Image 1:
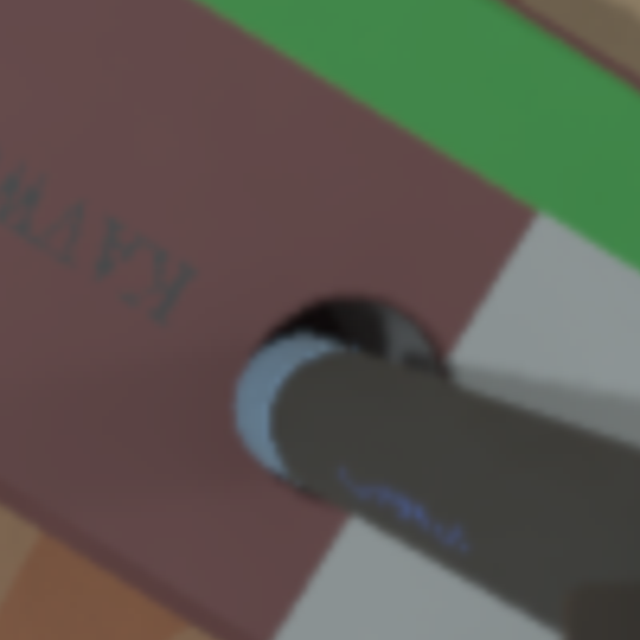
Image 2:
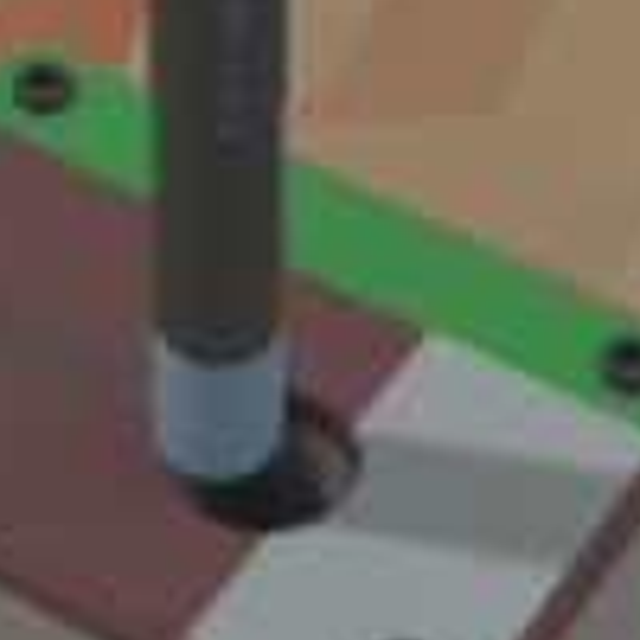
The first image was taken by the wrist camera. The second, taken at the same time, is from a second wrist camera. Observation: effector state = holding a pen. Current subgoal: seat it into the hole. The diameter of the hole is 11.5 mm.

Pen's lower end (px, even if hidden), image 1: x=302, y=405
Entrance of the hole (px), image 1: x=351, y=401
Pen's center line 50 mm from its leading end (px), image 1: x=527, y=507
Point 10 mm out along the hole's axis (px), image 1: x=389, y=416
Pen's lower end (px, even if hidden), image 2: x=217, y=439
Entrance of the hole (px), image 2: x=266, y=456
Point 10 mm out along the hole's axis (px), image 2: x=268, y=352
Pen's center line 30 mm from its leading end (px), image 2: x=217, y=98
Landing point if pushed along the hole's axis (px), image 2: x=217, y=457
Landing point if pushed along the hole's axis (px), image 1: x=296, y=403
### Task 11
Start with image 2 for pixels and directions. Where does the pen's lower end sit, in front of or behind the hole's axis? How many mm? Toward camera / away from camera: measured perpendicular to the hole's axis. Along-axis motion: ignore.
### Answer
In front, 0.1 mm
